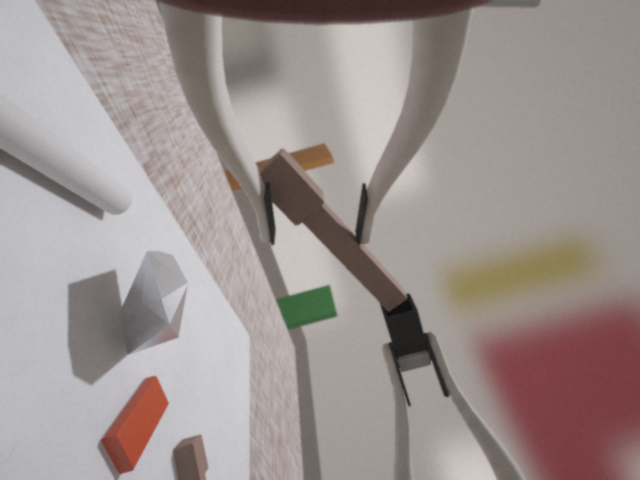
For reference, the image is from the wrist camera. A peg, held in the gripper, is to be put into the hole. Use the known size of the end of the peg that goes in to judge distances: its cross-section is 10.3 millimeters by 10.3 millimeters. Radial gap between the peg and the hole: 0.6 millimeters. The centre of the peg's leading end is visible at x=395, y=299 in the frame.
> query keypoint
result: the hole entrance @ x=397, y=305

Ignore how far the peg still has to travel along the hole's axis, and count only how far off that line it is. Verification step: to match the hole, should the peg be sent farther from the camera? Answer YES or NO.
NO
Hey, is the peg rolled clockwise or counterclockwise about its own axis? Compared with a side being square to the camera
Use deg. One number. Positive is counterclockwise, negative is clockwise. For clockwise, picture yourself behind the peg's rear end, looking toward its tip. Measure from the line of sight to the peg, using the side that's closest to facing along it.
-13
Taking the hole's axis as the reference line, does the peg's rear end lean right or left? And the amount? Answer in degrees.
Left, 23 degrees
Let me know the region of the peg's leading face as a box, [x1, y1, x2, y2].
[385, 287, 407, 311]
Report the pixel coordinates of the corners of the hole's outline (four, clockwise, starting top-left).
x=382, y=301, x=407, y=294, x=413, y=309, x=387, y=316
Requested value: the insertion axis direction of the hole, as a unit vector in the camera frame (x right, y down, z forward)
[0.32, 0.87, 0.37]
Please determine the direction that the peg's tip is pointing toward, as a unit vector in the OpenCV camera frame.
[0.67, 0.69, 0.29]
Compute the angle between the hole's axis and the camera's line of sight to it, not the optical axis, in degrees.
54 degrees
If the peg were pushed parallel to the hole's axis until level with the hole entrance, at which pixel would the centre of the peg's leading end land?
x=396, y=303
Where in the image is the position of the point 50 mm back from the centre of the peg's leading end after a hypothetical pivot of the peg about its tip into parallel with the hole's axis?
x=365, y=195
